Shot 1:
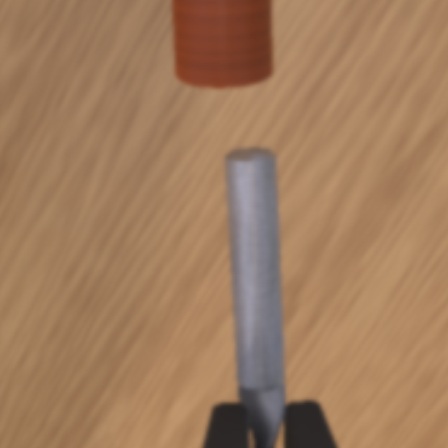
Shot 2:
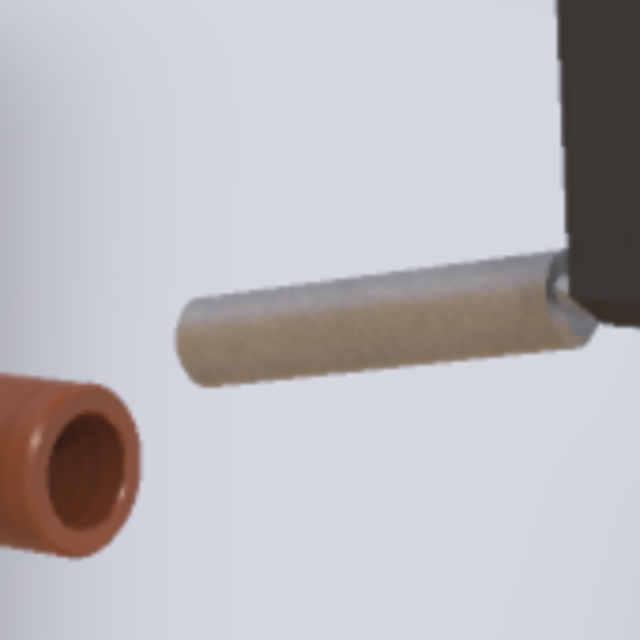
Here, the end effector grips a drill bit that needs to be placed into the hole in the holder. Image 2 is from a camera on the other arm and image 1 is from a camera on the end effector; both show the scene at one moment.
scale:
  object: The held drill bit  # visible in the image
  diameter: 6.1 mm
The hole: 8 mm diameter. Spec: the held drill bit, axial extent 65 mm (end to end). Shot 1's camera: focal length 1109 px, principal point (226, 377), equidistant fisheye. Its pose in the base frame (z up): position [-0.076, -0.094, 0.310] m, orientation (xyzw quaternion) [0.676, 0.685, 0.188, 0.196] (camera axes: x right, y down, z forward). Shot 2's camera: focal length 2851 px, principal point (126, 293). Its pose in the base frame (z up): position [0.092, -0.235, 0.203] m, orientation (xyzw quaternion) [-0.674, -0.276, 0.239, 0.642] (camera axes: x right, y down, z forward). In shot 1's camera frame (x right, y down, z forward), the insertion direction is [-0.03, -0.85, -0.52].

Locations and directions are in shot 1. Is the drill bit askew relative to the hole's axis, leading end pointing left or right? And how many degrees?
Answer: 1° left

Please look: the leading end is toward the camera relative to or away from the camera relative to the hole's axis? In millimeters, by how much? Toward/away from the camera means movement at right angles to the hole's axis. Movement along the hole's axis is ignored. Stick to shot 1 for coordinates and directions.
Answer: 9.1 mm toward

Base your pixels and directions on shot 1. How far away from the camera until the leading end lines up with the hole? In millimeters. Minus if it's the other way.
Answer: 9.1

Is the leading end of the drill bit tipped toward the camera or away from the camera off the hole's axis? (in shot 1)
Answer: Away
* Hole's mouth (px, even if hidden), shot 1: (224, 75)
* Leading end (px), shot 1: (250, 151)
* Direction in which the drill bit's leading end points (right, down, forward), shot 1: [-0.05, -0.93, -0.37]
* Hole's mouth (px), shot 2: (88, 471)
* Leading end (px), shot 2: (197, 343)
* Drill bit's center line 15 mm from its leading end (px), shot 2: (383, 321)
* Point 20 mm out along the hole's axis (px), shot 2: (326, 504)
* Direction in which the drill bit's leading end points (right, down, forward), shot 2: [-0.77, 0.11, 0.63]
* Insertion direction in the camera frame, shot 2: [-0.76, -0.06, 0.65]
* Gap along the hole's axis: 6.7 mm
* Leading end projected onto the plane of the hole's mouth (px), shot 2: (121, 336)
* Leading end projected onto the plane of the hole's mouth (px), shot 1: (249, 96)

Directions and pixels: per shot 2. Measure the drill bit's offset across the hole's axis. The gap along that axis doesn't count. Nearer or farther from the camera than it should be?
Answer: farther

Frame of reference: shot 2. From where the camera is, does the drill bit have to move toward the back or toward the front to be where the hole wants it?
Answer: front
